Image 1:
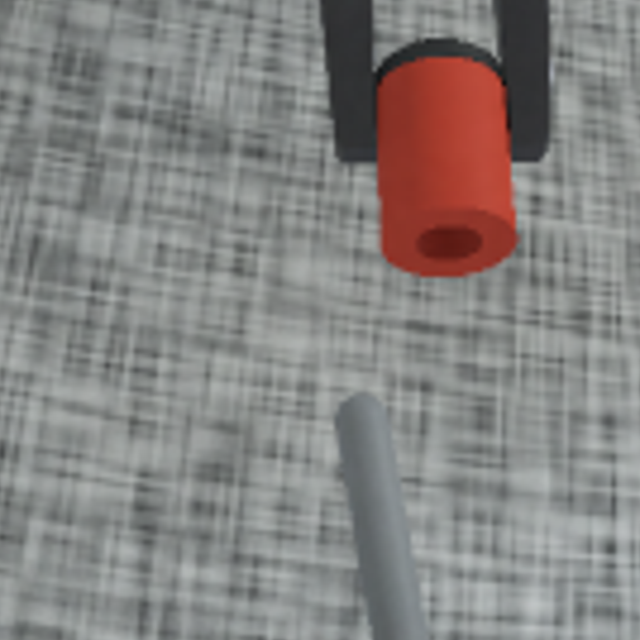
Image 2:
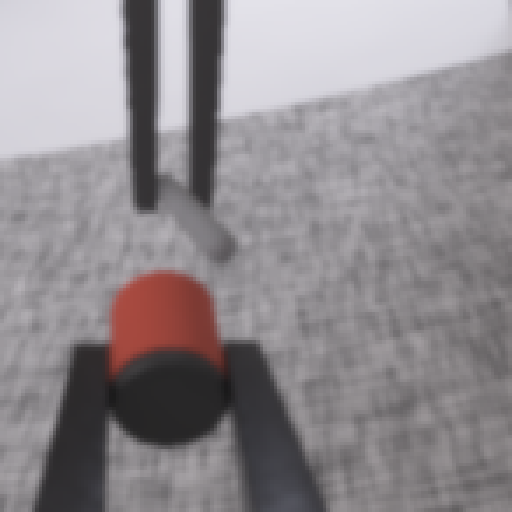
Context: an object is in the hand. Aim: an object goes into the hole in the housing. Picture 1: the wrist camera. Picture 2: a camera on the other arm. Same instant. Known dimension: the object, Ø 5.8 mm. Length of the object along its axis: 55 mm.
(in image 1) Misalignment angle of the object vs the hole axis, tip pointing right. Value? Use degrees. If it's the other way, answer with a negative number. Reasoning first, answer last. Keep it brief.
Tip at (357, 395)
20 mm back along its center line: (389, 577)
If it were straight, that would be at (361, 571)
The difference has a component of 26.7 px right
At about 9.89 px/mm, that's 26.7 / 9.89 = 2.7 mm
Its rear end leans asin(2.7 / 20) = 8° that way, so its tip points left
Answer: -8
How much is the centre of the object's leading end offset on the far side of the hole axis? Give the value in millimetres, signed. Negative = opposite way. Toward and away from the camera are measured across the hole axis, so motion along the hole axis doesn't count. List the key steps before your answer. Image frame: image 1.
Image 1: tip at (357, 395), hole at (448, 243)
Image 2: tip at (224, 251), hole at (163, 313)
Let g be the gap along the axis, d the offset away from image 1's camera, and s the offset to the right in image 1
s ≈ -10.6 mm
In image 1 it looks 15.7 mm out along the axis: 0.86 g + 0.52 d + 0.02 s = 15.7
In image 2 it looks 9.7 mm out along the axis: 0.53 g - 0.84 d + 0.09 s = 9.7
Solving: g = 18.9 mm, d = -0.7 mm
Answer: -0.7
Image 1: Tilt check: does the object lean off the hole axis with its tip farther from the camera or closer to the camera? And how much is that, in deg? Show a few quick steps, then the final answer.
If it were straight, the object would be seen about 64° from end-on
It's seen about 78° from end-on
Its rear end leans 78 - 64 = 14° farther from the camera, so its tip points closer to the camera
Answer: closer, 14 deg
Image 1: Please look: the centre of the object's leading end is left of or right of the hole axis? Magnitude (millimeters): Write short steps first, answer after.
Tip at (357, 395), hole at (448, 243)
Gap along the axis ≈ 19.0 mm
Pushed straight in, it lands at (354, 244)
Its miss has a component of 93.9 px left
Scale that way ≈ 8.85 px/mm
Offset = 93.9 / 8.85 = 10.6 mm
Answer: left, 10.6 mm
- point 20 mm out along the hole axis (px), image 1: (458, 402)
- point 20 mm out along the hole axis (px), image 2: (159, 251)
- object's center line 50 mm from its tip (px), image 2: (168, 191)
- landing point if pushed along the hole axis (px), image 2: (235, 309)
